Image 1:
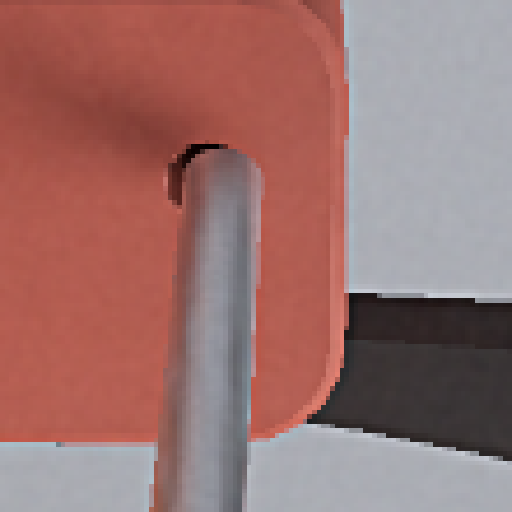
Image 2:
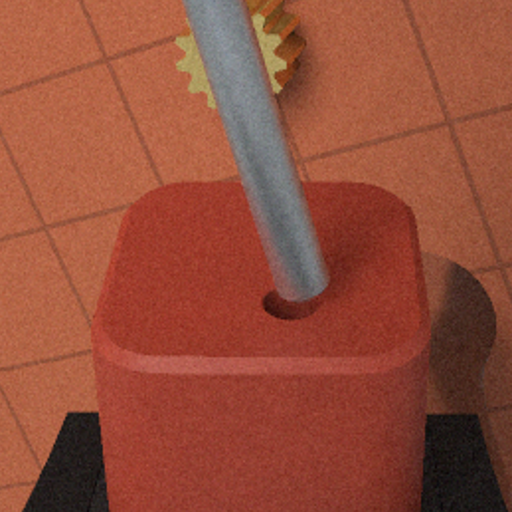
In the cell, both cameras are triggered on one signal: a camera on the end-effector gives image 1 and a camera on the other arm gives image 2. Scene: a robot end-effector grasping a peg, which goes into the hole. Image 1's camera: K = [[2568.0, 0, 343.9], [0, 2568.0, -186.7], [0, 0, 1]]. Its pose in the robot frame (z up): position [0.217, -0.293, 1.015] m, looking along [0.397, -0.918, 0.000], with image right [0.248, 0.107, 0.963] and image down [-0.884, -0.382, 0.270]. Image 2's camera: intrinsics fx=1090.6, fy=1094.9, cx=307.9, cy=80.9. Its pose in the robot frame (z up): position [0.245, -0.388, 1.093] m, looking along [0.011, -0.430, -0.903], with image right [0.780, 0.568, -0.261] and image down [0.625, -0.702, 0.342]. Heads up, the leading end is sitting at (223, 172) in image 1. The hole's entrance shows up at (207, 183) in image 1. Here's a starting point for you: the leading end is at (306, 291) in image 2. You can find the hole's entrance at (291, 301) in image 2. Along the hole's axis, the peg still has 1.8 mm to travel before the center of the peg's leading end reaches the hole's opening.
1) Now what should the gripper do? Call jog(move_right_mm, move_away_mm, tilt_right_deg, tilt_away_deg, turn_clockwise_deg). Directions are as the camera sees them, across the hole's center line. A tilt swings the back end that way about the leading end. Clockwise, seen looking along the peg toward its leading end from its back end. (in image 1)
jog(-0.9, 1.4, 0, -15, 0)
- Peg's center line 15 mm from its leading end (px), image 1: (211, 333)
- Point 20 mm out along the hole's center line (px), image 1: (195, 318)
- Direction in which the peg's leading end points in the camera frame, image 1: [0.00, -0.45, 0.89]
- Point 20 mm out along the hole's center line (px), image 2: (289, 96)
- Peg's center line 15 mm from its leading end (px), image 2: (258, 141)
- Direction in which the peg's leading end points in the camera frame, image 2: [0.26, 0.88, 0.39]
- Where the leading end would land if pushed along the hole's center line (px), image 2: (306, 308)
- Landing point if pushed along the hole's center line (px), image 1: (224, 162)
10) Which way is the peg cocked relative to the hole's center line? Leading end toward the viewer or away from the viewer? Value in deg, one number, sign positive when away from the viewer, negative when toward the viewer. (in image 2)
-1
